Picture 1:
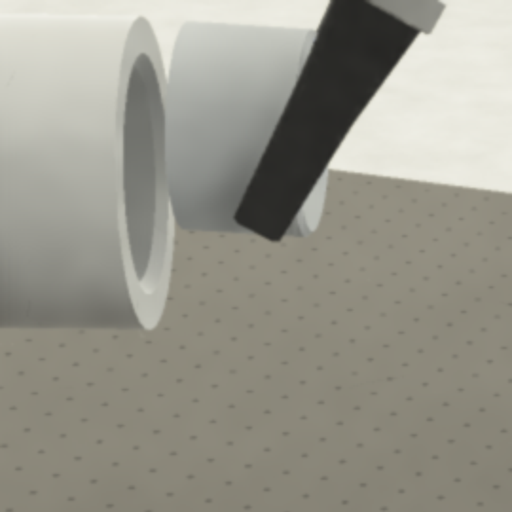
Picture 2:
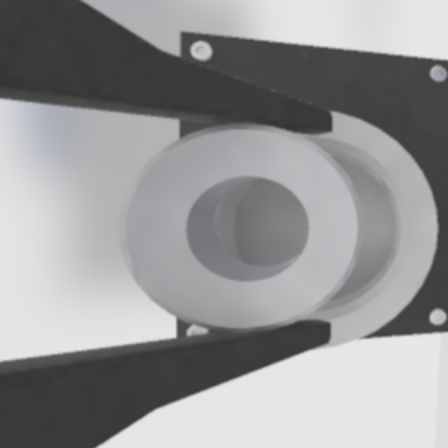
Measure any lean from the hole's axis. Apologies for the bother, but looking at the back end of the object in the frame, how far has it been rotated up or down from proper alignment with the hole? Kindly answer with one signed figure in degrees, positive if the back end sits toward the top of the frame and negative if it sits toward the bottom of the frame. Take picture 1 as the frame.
-3°
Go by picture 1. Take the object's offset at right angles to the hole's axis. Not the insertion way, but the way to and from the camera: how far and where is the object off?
1.2 mm too close to the camera
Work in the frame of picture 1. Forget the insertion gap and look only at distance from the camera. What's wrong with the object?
Too close to the camera.
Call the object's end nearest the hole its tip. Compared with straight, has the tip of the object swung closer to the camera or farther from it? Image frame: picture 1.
farther
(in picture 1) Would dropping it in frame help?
Yes
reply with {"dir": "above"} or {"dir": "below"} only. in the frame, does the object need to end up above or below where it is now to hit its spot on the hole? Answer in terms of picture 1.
{"dir": "below"}
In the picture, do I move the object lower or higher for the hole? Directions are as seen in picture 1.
Move it lower in the picture.
